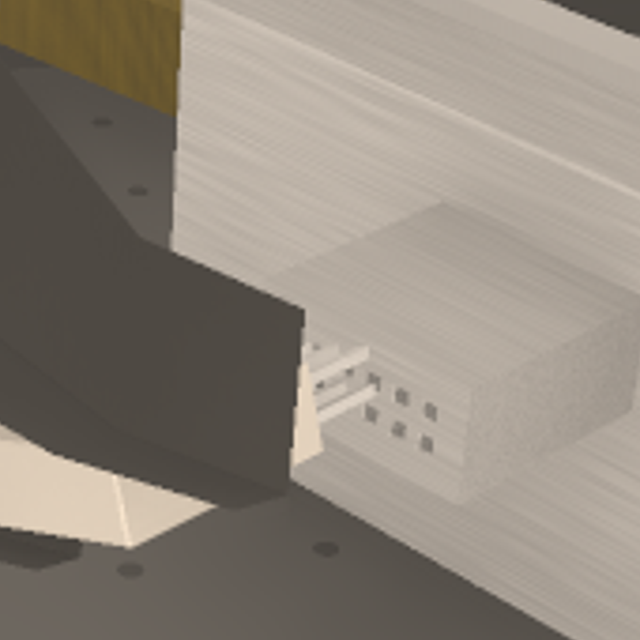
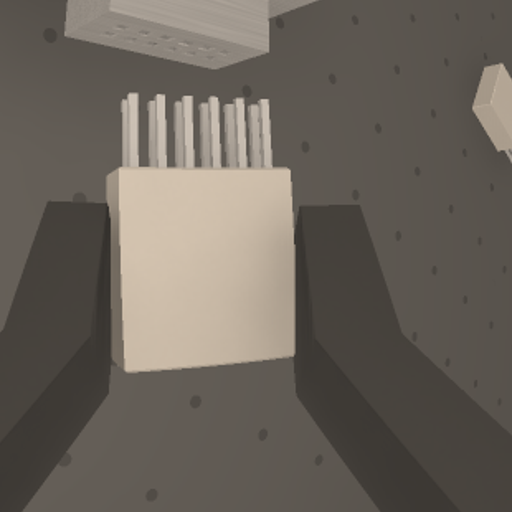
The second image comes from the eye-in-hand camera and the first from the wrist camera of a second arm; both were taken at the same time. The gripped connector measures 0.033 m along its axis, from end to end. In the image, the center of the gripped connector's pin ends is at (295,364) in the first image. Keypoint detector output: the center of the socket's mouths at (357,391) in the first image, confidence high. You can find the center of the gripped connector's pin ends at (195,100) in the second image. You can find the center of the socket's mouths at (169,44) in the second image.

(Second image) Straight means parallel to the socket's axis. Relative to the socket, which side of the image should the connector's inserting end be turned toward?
Right
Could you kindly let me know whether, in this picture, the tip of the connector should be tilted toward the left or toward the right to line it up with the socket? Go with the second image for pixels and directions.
The tip should be tilted toward the right.
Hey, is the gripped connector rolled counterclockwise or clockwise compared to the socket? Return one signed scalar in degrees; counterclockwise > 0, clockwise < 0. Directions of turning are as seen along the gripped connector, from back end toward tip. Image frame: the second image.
19
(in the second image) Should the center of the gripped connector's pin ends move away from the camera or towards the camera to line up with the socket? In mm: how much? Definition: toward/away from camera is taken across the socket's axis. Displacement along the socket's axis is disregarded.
Away, 5.2 mm
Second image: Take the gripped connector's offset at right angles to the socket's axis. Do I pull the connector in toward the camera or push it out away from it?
Push it out away from the camera, 5.2 mm.
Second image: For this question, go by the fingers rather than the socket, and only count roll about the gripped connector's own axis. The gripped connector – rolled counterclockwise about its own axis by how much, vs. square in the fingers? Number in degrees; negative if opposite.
-18
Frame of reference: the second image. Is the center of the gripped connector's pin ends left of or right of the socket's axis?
Right
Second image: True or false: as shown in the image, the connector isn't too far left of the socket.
True
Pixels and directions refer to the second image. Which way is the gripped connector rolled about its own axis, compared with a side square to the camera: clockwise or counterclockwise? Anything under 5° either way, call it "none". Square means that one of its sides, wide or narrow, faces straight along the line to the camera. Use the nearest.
Clockwise
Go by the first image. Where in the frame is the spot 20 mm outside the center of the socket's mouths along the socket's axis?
(207,464)
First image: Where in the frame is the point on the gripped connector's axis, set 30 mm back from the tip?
(57,475)
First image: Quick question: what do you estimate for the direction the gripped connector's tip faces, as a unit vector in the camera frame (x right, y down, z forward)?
[0.67, -0.36, 0.65]
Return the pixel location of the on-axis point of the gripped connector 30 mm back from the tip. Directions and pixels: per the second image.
(204,335)
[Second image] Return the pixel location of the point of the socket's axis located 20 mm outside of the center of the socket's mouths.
(165,186)
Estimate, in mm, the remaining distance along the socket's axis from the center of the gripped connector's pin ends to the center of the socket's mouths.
9.2 mm
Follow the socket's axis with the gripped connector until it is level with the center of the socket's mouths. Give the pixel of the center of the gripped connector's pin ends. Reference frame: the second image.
(196,32)
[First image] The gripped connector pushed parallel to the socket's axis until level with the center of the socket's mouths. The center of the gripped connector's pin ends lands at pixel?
(363,332)
